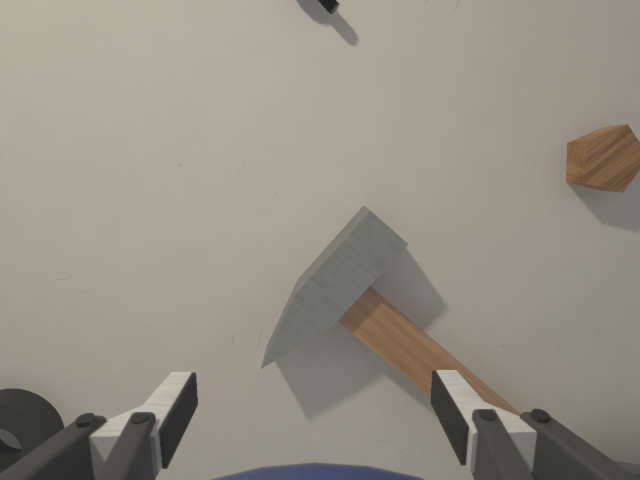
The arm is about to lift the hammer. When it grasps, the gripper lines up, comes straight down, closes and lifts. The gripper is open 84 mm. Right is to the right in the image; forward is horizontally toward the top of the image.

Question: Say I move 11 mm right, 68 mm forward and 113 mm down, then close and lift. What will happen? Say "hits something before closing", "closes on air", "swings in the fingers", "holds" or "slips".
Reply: closes on air

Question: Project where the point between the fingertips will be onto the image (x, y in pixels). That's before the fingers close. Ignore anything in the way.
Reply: (332, 182)
